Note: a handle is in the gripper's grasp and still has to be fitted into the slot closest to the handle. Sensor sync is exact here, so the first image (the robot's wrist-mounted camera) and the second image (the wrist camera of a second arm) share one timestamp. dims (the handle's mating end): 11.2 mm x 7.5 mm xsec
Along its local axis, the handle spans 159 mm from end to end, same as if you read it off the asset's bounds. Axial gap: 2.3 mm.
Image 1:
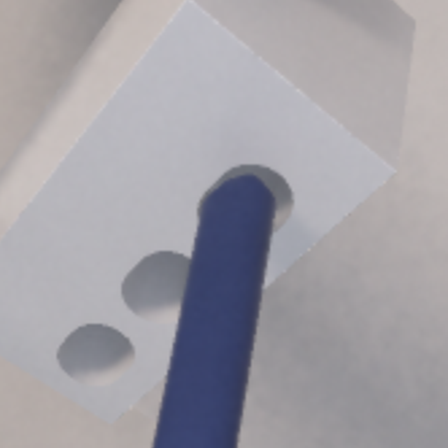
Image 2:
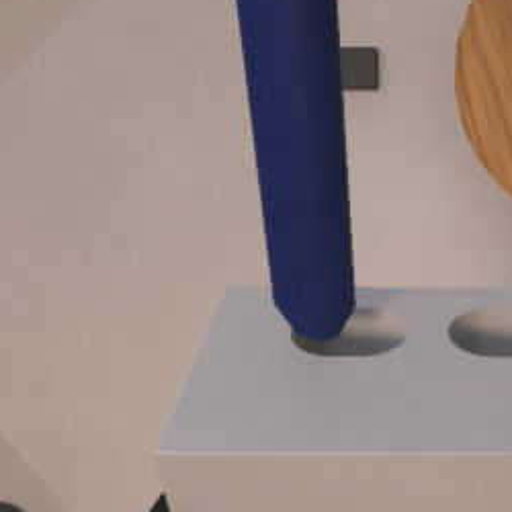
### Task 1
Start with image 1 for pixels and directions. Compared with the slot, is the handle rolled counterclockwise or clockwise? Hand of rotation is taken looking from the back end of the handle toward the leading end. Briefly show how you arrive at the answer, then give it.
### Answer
Across its leading end, its midline runs from x=221, y=195 to x=263, y=183
Matched to the slot, that would run from x=227, y=203 to x=256, y=174
So it's rolled about 30° clockwise
Final answer: clockwise

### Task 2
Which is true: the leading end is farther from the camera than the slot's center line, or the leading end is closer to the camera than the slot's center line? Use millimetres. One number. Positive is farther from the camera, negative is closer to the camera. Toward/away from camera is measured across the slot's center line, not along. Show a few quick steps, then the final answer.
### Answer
Image 1: leading end at x=242, y=189, slot at x=244, y=208
Image 2: leading end at x=316, y=329, slot at x=350, y=331
Let g be the gap along the axis, d the offset away from image 1's camera, and s the offset to the right in image 1
s ≈ -1.0 mm
In image 1 it looks -2.4 mm out along the axis: 0.62 g + 0.78 d = -2.4
In image 2 it looks -4.3 mm across the axis (right is positive): 0.94 d - 0.35 s = -4.3
Solving: g = 2.4 mm, d = -4.9 mm
Final answer: -4.9

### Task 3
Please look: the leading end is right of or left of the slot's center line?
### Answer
left

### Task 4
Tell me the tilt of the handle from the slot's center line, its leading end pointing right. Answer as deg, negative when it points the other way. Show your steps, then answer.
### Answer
Leading end at x=242, y=189
30 mm back along its center line: x=213, y=342
If it were straight, that would be at x=209, y=336
The difference has a component of 5.7 px right
At about 7.46 px/mm, that's 5.7 / 7.46 = 0.8 mm
Its back end leans asin(0.8 / 30) = 2° that way, so its leading end points left
Final answer: -2

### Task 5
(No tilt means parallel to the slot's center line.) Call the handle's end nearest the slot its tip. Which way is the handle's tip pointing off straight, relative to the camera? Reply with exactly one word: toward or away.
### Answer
toward

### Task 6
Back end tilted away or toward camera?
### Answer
away

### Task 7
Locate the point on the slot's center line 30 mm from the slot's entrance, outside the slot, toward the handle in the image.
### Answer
x=213, y=351

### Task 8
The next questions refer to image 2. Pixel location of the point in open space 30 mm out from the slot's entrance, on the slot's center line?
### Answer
x=329, y=106

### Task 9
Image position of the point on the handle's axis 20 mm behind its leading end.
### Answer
x=303, y=179

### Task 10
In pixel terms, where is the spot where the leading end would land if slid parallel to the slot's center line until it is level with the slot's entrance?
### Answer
x=318, y=344

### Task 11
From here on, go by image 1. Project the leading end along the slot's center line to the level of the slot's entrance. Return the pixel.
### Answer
x=244, y=179

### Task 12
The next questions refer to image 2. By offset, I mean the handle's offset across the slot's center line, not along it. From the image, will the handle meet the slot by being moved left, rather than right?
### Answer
No

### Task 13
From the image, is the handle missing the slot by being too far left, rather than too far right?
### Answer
Yes
